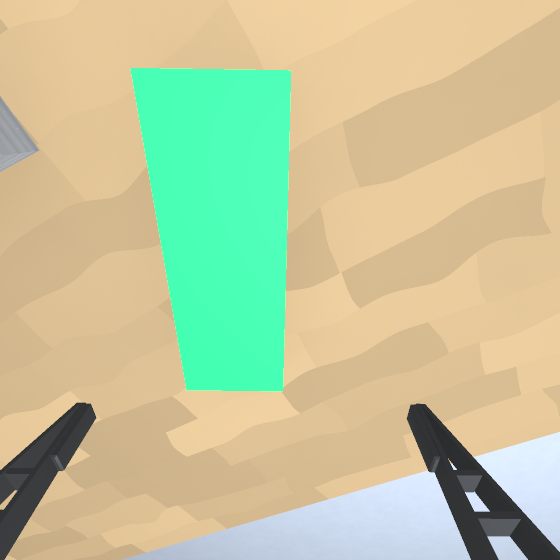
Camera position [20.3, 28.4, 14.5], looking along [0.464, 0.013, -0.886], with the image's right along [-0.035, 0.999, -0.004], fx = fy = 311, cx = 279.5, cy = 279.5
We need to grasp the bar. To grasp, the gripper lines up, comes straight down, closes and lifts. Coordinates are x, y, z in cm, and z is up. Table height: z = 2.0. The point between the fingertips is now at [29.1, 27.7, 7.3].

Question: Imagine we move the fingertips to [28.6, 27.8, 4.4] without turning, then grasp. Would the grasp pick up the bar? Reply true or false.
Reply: false

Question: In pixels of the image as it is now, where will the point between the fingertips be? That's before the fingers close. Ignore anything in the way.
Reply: [259, 342]

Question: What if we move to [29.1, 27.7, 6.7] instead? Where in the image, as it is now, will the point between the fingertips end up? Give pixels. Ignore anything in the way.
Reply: [252, 396]
